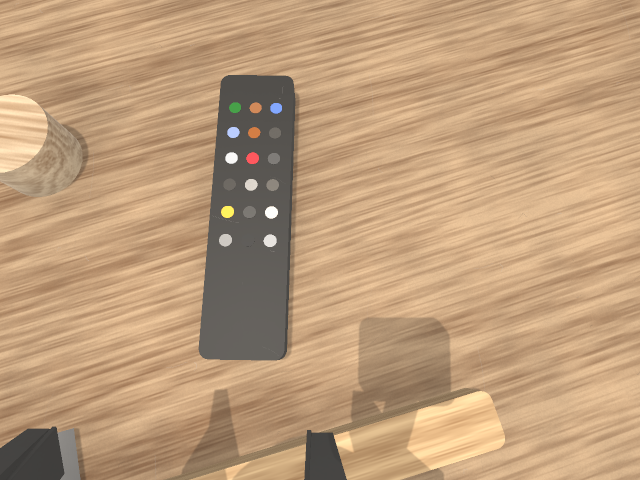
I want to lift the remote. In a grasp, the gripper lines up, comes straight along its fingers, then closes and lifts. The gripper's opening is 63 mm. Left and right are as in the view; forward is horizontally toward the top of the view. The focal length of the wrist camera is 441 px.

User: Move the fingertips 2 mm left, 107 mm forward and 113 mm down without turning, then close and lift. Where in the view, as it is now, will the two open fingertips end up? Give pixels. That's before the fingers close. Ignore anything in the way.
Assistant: (200, 202) and (311, 203)

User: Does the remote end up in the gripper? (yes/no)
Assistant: yes

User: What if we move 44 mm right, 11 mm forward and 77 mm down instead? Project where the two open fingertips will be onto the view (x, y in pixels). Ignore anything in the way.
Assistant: (269, 386) and (415, 388)

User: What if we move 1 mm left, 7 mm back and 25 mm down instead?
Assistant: (101, 458) and (305, 461)

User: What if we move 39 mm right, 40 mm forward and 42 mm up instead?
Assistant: (172, 264) and (508, 268)

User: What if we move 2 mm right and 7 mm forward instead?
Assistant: (73, 422) and (315, 425)

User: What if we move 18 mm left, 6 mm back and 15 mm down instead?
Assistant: (26, 462) and (246, 465)

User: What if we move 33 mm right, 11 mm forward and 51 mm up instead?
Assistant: (96, 443) and (516, 449)
